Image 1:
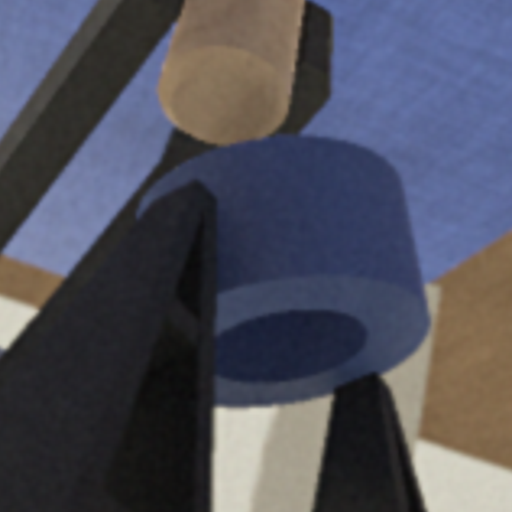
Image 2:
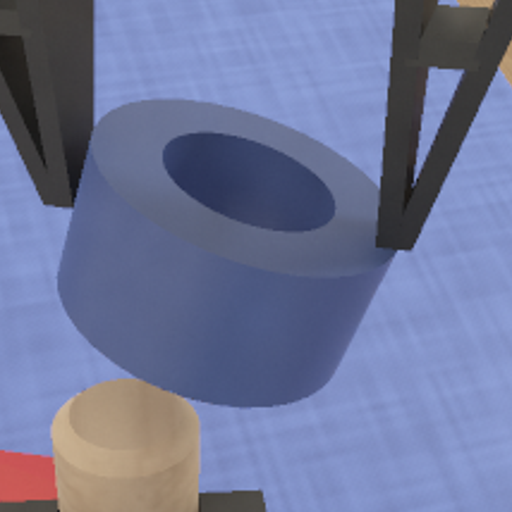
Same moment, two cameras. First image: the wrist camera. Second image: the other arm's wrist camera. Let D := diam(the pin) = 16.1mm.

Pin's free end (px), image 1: (220, 108)
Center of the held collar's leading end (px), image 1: (272, 210)
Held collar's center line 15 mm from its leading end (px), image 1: (285, 346)
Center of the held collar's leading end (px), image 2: (201, 308)
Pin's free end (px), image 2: (125, 412)
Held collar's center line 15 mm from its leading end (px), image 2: (249, 180)
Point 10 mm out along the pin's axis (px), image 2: (122, 336)
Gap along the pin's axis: 12 mm
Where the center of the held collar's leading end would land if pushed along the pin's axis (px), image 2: (199, 401)
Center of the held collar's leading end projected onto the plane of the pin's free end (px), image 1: (284, 131)
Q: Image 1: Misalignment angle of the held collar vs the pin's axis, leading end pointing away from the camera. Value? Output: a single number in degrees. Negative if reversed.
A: -9
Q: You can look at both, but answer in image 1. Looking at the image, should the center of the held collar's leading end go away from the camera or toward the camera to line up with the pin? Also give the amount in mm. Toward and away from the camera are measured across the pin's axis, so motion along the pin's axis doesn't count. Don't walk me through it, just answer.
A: Toward, 2 mm
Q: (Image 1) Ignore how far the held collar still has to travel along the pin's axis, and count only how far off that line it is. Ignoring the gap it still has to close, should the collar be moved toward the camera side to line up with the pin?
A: Yes
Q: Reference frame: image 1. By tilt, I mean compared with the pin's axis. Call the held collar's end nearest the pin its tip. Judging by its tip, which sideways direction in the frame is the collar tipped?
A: Left
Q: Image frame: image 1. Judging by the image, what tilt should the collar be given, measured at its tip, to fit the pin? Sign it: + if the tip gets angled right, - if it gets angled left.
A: 13°
